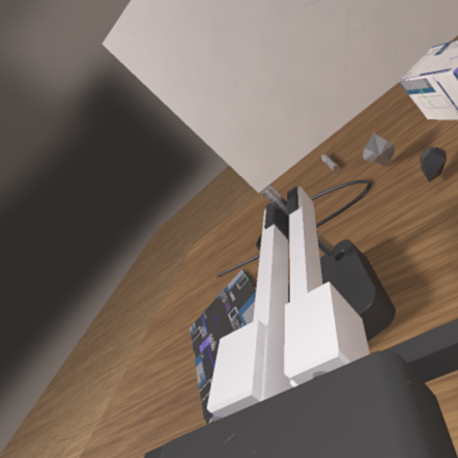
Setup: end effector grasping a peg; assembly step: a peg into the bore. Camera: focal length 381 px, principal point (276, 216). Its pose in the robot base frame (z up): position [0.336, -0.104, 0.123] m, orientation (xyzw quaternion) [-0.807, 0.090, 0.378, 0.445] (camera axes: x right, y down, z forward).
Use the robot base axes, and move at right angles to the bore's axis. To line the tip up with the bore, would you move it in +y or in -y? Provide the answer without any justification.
+y
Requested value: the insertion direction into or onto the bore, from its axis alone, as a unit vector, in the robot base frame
[0.00, 0.00, -1.00]
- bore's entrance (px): (339, 255)
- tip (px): (332, 253)
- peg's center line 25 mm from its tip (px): (302, 224)
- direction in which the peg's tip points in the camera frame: [0.69, 0.64, 0.33]
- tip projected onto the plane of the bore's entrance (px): (337, 258)
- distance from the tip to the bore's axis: 2 mm
